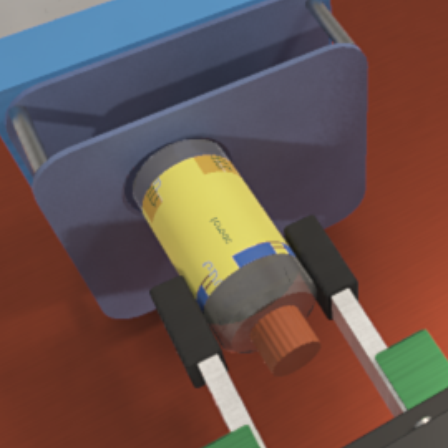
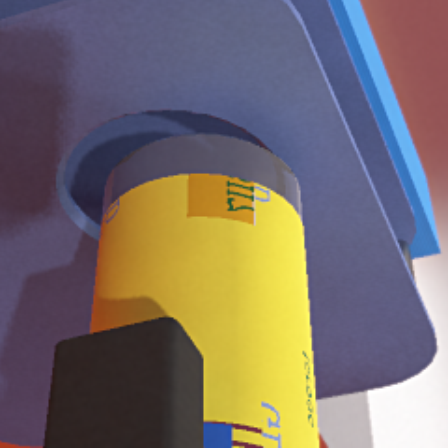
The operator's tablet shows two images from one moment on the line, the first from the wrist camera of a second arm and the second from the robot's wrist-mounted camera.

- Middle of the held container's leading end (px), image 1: [176, 171]
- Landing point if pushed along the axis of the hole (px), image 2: [202, 182]
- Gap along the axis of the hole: 0.8 mm
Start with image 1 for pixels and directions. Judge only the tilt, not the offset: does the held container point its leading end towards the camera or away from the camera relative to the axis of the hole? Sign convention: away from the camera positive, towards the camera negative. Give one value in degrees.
-1
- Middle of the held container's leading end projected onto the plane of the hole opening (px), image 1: [175, 169]
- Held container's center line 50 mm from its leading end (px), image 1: [258, 298]
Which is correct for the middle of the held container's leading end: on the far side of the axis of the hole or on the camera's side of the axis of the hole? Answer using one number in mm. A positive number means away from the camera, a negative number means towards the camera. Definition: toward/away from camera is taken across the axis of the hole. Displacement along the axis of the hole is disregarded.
-5.2
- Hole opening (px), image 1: [178, 179]
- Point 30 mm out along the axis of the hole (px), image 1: [219, 253]
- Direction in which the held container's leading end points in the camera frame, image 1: [-0.55, -0.71, 0.43]
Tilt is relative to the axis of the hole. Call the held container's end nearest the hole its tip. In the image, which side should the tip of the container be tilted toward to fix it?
Right
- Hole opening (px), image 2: [170, 189]
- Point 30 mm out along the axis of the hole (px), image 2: [161, 370]
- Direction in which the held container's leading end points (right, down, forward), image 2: [0.02, -0.68, 0.73]
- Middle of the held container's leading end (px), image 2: [202, 186]
